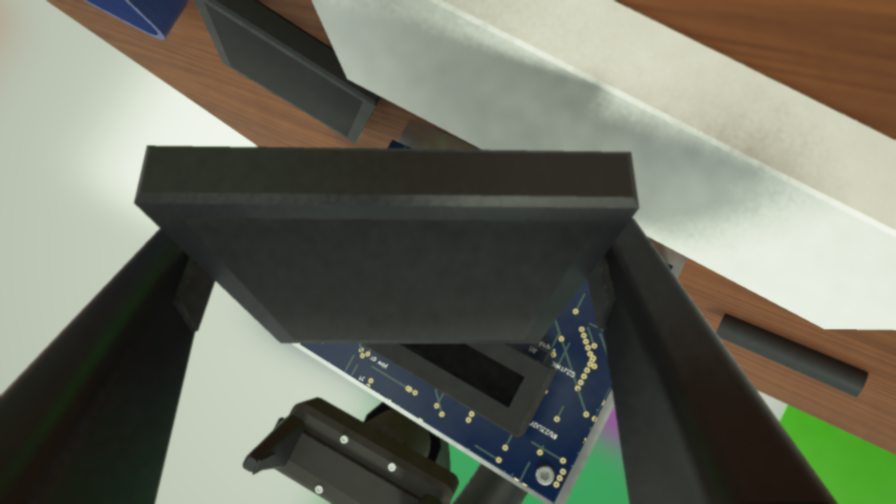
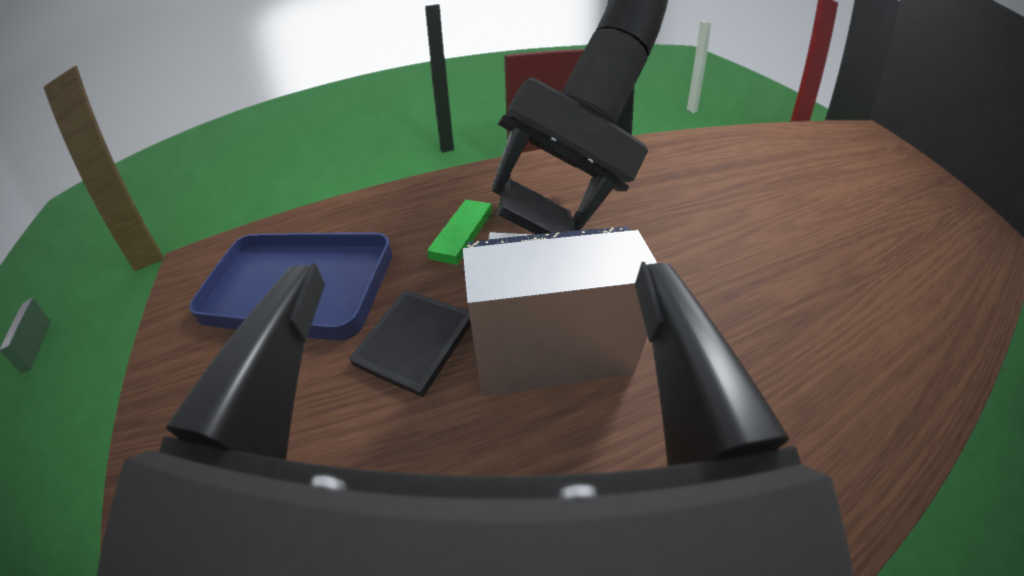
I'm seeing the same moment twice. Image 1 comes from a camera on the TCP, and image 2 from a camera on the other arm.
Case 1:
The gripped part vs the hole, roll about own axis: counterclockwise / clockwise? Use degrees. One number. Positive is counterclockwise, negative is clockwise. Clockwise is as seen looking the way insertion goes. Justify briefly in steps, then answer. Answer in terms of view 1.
Across its leading end, its midline runs from (287, 327) to (532, 328)
Matched to the hole, that would run from (310, 269) to (518, 391)
So it's rolled about 31° counterclockwise
So: 31
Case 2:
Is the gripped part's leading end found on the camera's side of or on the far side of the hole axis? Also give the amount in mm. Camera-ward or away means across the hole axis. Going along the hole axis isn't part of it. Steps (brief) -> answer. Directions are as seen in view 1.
View 1: leading end at (410, 328), hole at (416, 335)
View 2: leading end at (539, 230), hole at (539, 245)
Let g be the gap along the axis, d the offset away from view 1's camera, and s the offset downward in view 1
s ≈ -1.2 mm
In view 1 it looks 2.0 mm out along the axis: 0.31 g + 0.95 d + 0.01 s = 2.0
In view 2 it looks 9.8 mm out along the axis: 0.65 g + 0.3 d + 0.7 s = 9.8
Solving: g = 18.1 mm, d = -3.8 mm
So: camera's side, 3.8 mm
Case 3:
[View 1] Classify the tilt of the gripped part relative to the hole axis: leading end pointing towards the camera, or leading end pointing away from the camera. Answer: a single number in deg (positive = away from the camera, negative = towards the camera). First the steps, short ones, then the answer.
Leading end at (410, 328)
50 mm back along its center line: (401, 252)
If it were straight, that would be at (321, 294)
The difference has a component of 53.8 px towards the camera
At about 5.45 px/mm, that's 53.8 / 5.45 = 9.9 mm
Its tail end leans asin(9.9 / 50) = 11° that way, so its leading end points away from the camera
So: 11
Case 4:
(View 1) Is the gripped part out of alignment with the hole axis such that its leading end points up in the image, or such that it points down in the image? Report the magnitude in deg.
down, 13°
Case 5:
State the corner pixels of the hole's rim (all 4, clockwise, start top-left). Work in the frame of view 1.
(336, 271), (524, 376), (508, 408), (320, 298)
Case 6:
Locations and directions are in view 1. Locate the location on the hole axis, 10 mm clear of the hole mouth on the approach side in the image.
(405, 331)
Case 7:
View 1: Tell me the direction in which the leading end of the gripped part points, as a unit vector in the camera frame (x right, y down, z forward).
[-0.04, 0.38, 0.93]
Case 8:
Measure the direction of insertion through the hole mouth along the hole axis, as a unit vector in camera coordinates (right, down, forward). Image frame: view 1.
[0.23, 0.24, 0.94]
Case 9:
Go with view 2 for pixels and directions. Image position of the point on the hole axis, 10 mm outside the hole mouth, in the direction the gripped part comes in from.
(536, 236)
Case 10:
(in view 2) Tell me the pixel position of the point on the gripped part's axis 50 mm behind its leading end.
(537, 207)
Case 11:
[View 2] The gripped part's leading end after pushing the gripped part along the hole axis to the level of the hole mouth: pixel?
(544, 247)
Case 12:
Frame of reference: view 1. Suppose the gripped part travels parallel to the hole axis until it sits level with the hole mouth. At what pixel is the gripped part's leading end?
(430, 335)
